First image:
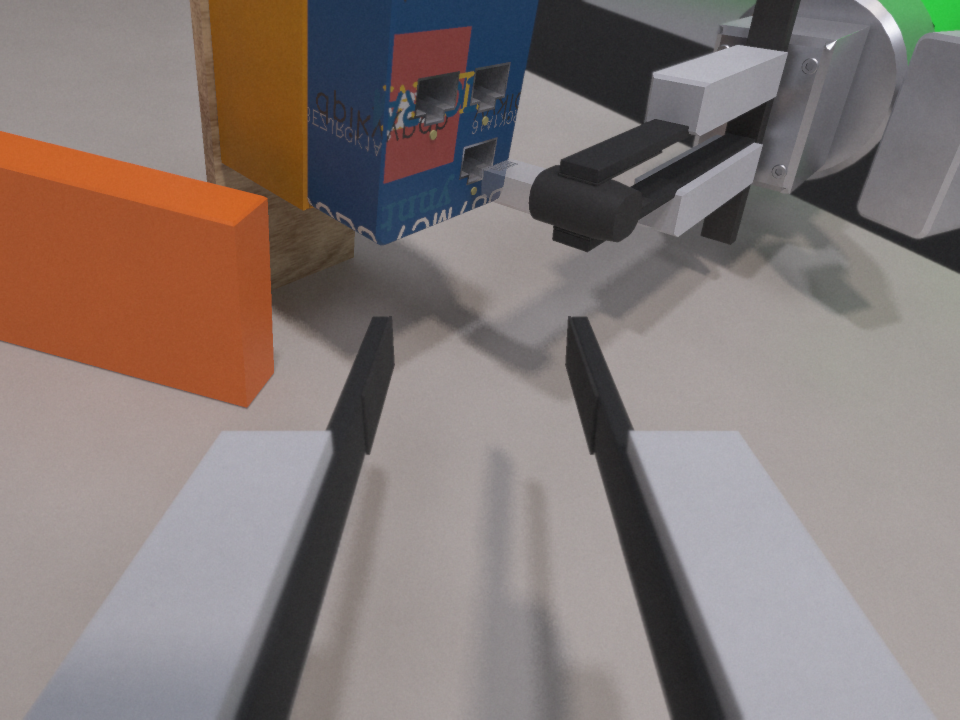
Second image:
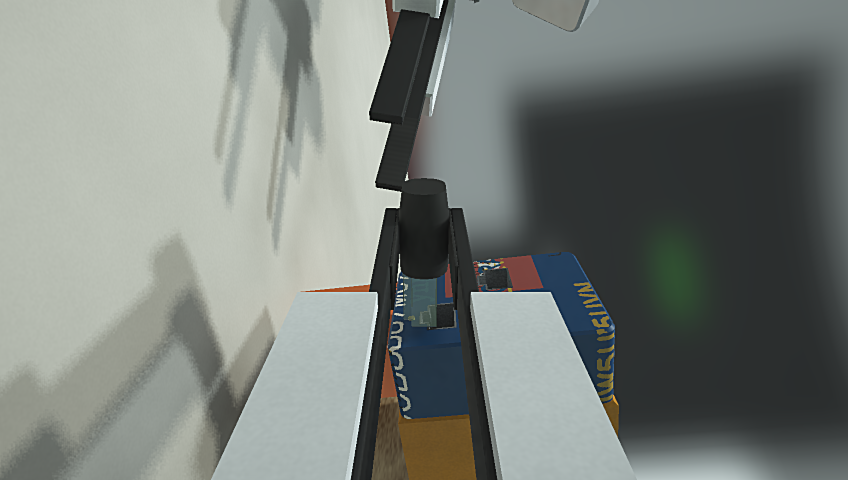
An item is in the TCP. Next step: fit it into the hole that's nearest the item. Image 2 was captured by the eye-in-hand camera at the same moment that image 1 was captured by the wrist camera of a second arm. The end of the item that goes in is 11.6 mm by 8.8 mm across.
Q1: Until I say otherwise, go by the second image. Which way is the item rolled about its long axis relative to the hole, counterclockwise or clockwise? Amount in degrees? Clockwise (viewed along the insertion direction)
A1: Counterclockwise, 2°

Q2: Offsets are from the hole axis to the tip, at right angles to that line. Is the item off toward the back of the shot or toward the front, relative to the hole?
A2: Toward the front

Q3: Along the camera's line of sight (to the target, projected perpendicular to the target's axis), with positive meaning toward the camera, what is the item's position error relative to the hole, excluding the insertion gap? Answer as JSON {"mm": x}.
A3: {"mm": 4}

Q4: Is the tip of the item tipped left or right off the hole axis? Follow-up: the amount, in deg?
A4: Left, 7°

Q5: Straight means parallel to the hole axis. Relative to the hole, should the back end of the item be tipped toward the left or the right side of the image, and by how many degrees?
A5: Toward the left side, 7 degrees

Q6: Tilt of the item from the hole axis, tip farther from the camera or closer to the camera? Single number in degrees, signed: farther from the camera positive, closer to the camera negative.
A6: +1

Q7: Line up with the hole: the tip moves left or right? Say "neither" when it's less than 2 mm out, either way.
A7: Right

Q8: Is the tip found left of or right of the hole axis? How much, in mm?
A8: Left, 5 mm
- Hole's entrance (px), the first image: (478, 158)
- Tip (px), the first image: (495, 176)
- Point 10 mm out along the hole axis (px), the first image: (510, 173)
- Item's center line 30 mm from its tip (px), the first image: (600, 208)
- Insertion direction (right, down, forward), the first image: [-0.77, -0.48, 0.42]
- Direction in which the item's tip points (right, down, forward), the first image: [-0.79, -0.37, 0.49]
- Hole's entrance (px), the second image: (441, 315)
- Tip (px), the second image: (424, 315)
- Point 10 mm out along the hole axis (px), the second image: (437, 285)
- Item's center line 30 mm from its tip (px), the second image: (424, 213)
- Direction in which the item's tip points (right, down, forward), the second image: [0.00, 0.91, 0.41]
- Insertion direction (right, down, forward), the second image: [0.13, 0.91, 0.40]
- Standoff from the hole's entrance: 3 mm
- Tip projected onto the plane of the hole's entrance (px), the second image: (425, 325)
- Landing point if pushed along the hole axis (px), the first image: (485, 172)

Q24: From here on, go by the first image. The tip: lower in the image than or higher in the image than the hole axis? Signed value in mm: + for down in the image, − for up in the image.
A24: +2

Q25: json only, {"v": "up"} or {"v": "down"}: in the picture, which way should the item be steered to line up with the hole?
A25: {"v": "up"}
